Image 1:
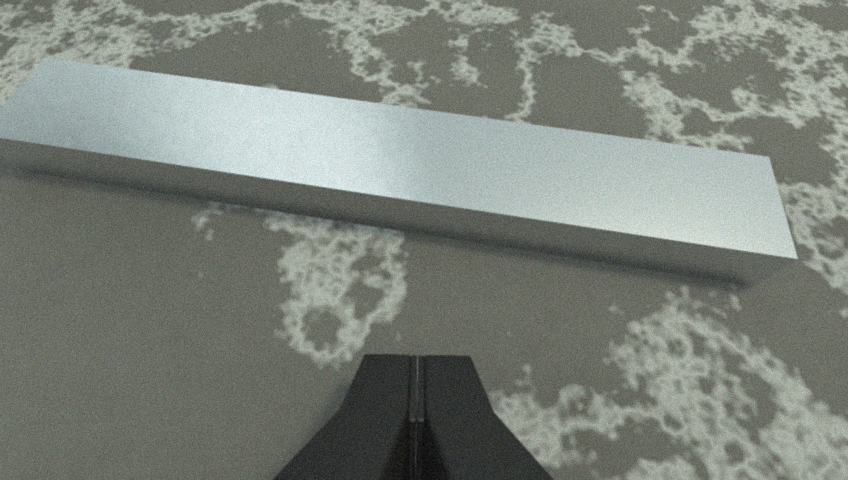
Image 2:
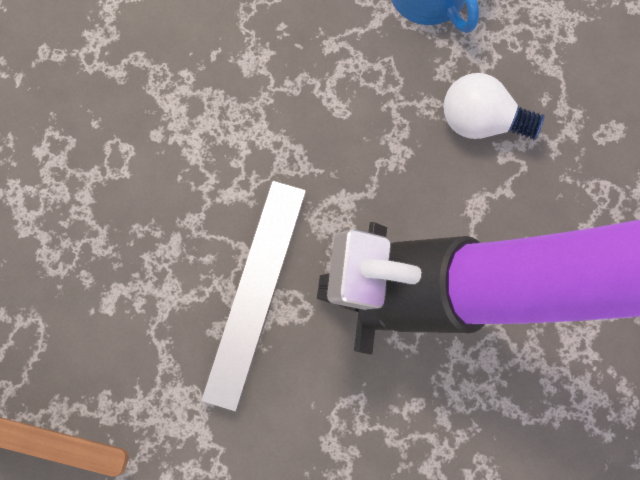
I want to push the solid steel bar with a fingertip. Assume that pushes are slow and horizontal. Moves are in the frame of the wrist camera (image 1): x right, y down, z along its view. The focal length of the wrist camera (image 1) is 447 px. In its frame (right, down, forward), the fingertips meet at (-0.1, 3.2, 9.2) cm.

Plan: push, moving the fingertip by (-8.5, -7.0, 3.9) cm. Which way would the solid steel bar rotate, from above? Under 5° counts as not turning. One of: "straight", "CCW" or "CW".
CW
